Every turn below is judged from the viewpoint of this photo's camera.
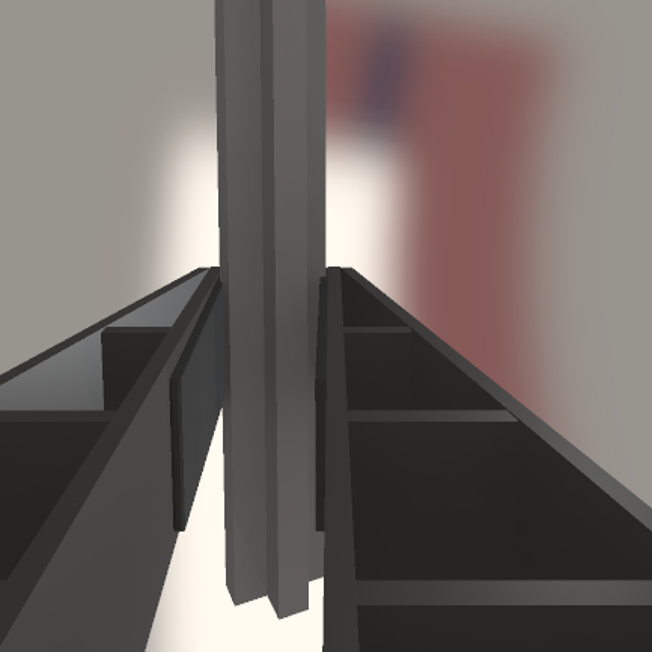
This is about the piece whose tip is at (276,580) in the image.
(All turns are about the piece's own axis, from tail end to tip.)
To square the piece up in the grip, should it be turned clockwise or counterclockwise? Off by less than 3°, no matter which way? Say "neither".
Clockwise
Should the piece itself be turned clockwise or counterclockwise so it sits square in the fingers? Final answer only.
Clockwise
